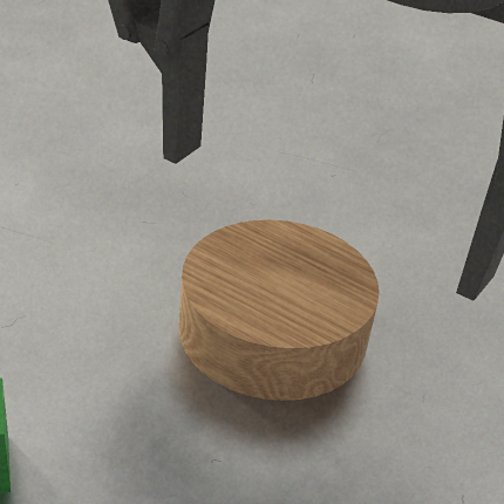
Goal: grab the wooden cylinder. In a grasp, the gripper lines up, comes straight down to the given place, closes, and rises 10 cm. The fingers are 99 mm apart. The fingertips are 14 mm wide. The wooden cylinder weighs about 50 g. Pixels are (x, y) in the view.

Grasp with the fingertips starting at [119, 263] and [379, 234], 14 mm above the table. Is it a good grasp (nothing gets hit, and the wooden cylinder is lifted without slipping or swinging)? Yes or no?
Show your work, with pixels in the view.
Way in: clear.
The fingers overlap it by 10 mm from their tips.
They meet a corner or a slope.
That's too steep for friction to hold.
Answer: No
